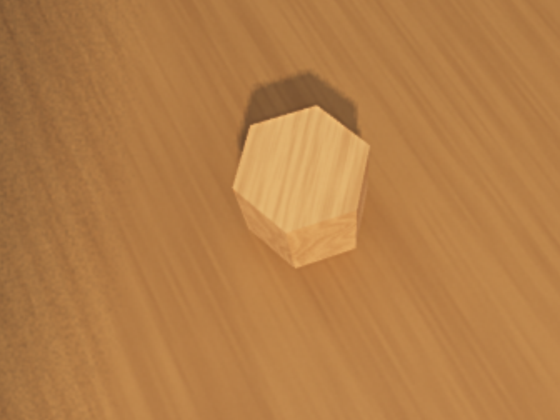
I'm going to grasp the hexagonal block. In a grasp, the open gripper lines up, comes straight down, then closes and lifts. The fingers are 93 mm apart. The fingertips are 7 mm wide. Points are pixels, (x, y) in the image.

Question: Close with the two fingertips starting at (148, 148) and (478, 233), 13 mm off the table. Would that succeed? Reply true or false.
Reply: true
